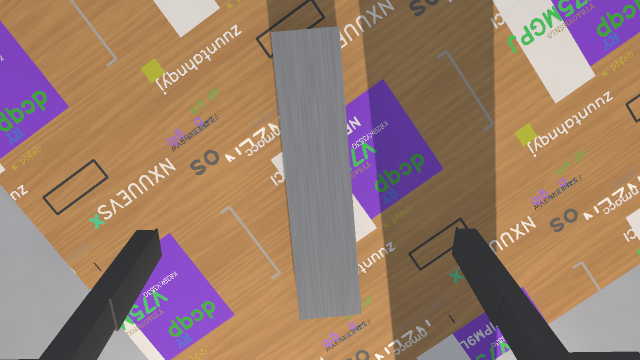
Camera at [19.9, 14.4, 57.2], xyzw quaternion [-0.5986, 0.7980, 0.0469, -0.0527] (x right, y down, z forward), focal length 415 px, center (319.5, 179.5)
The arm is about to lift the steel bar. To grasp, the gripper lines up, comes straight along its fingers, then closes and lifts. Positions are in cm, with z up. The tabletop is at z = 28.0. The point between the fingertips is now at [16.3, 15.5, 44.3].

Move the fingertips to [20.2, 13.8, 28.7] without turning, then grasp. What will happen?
It swings in the fingers, since they grip too far from its center of mass.

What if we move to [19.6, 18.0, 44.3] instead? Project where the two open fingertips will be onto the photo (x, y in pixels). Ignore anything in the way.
[46, 167] and [351, 167]

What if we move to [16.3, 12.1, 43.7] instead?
[263, 208] and [543, 208]

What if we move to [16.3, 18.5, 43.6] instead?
[79, 262] and [360, 260]

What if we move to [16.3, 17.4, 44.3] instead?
[103, 258] and [397, 256]
